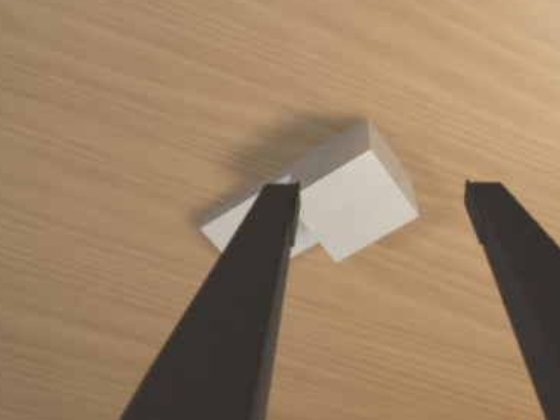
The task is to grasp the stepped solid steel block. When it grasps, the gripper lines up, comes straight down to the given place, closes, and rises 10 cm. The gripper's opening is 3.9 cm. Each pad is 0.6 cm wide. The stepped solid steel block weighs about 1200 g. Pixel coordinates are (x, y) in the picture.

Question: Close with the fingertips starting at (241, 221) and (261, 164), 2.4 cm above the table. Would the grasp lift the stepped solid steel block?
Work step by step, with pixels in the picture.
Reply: Way in: clear.
Between the pads: nothing. They close 1.1 cm short of it.
Answer: No.
